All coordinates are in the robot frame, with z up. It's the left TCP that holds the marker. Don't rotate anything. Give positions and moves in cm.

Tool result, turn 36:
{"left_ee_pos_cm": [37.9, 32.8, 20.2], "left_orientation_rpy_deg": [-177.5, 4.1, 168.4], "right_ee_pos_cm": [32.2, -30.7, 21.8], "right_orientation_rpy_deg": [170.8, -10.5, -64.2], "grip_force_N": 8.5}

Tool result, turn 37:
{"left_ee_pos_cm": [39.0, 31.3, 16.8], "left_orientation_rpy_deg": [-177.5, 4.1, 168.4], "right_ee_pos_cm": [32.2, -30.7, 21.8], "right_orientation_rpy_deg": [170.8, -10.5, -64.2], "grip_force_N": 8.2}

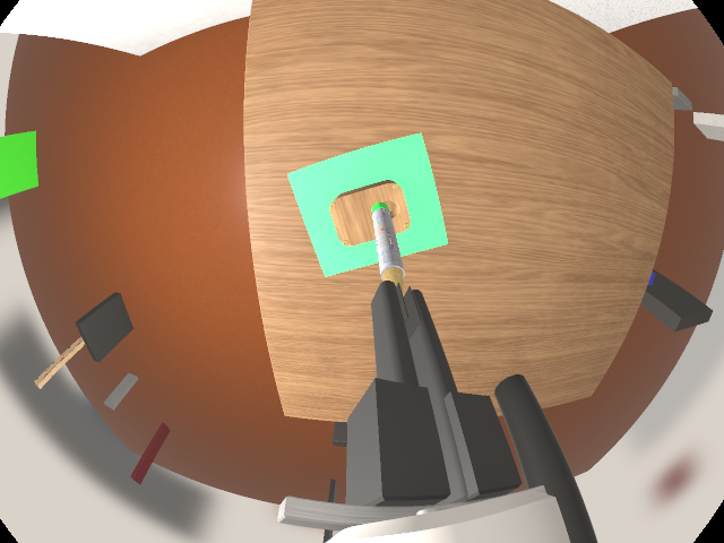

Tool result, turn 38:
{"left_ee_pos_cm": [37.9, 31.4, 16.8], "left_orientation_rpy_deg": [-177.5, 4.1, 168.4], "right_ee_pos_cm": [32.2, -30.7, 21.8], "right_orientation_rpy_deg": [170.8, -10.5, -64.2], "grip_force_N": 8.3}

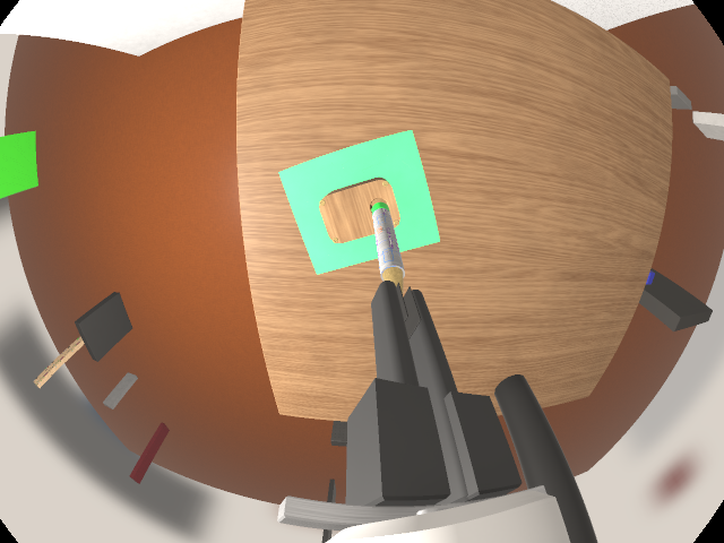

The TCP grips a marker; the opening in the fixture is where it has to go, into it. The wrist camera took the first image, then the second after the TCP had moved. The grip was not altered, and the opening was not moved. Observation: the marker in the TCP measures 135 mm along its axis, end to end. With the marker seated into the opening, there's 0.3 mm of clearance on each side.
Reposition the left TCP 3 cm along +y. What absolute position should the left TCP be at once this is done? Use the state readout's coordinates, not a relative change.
[37.9, 34.4, 16.8]
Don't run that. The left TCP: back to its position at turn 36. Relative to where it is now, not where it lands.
[0.0, 1.4, 3.4]
